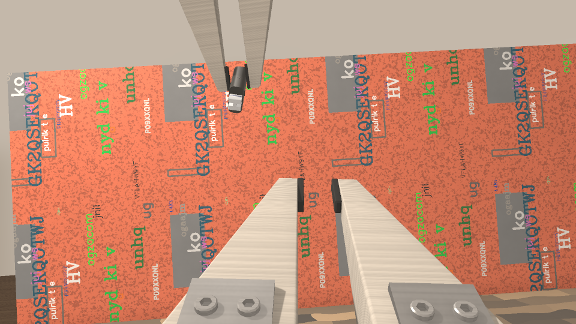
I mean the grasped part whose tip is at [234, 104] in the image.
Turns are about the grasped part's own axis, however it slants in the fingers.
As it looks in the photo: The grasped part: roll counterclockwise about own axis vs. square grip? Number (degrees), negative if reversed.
-16
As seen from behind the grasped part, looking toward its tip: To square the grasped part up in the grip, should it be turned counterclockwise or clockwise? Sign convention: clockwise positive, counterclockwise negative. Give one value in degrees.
+16
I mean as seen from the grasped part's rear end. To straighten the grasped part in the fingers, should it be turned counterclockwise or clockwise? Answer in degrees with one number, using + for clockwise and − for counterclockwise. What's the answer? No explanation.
+16
